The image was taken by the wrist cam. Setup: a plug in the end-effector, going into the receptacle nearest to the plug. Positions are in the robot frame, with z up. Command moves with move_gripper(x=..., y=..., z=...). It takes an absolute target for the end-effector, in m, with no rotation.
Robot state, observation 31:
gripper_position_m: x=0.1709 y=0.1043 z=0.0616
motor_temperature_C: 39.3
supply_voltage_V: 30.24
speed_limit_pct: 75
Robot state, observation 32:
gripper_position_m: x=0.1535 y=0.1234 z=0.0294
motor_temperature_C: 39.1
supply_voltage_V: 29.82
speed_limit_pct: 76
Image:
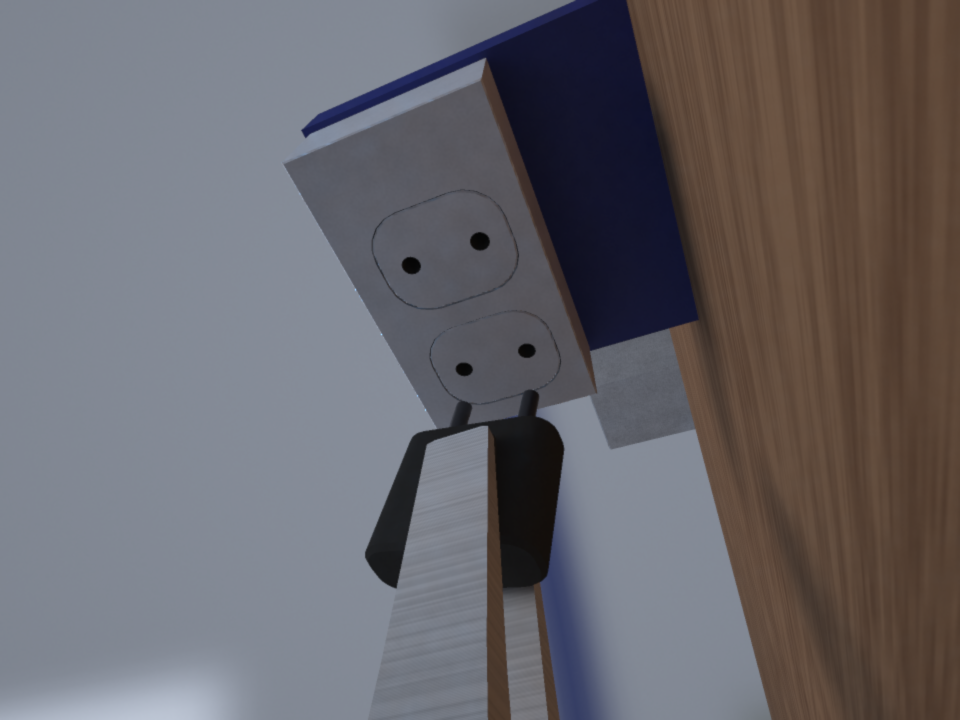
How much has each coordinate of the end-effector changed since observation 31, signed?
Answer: x=-0.0174 y=0.0191 z=-0.0322

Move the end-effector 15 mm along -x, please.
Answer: move_gripper(x=0.1385, y=0.1234, z=0.0294)

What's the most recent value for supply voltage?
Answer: 29.82 V
